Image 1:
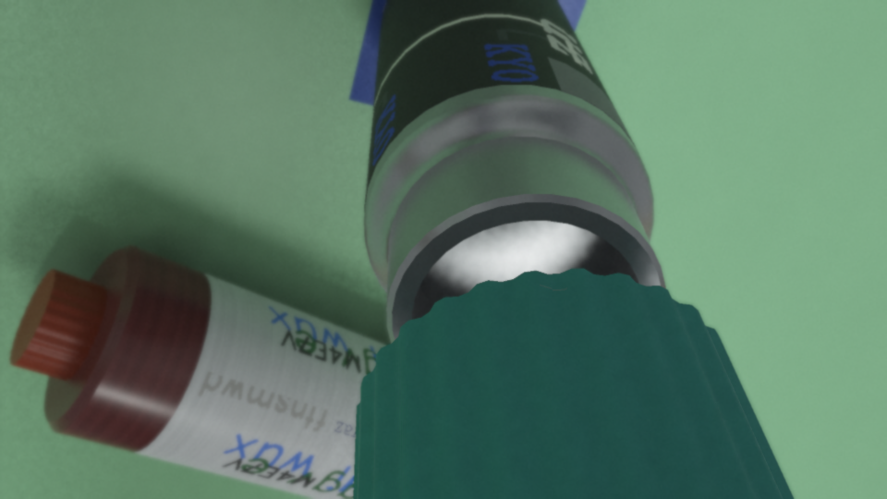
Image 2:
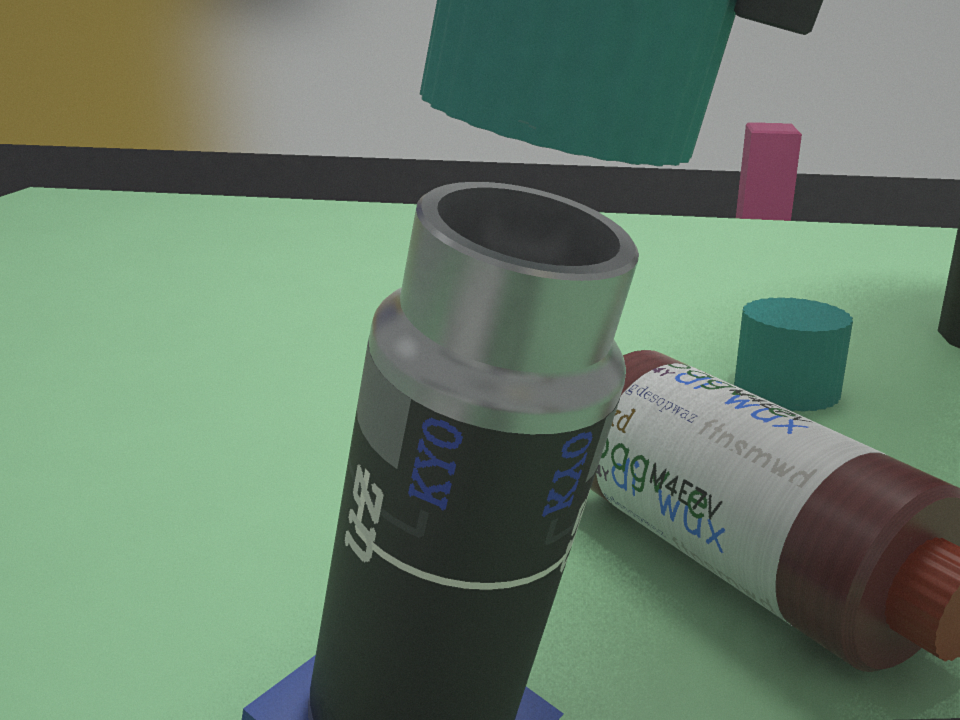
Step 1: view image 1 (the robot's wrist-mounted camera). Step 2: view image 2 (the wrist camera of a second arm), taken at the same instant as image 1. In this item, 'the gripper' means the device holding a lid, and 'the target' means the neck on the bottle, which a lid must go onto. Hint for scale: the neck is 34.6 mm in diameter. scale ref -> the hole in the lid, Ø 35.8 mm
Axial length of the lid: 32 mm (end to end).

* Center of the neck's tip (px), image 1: [527, 319]
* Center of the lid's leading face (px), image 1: [543, 412]
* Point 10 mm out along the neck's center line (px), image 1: [537, 374]
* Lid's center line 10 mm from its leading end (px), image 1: [558, 491]
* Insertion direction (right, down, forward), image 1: [-0.04, -0.55, 0.84]
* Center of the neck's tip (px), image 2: [529, 224]
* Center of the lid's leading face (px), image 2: [555, 123]
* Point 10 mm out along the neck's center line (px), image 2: [544, 161]
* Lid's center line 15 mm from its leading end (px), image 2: [582, 15]
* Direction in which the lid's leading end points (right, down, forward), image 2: [-0.21, 0.89, 0.41]
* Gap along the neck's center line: 0.016 m
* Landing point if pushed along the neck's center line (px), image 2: [530, 223]
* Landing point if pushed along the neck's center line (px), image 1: [525, 321]
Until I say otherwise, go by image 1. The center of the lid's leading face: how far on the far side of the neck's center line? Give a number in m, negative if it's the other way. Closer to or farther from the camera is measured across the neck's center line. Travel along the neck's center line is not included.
0.000
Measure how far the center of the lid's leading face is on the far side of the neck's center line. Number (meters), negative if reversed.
0.000
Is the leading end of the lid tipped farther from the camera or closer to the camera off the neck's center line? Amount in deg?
Closer, 5 degrees
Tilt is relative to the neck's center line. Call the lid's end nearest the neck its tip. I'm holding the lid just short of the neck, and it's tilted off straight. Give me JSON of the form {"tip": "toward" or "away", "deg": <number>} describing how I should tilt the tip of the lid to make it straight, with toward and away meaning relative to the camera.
{"tip": "away", "deg": 5}
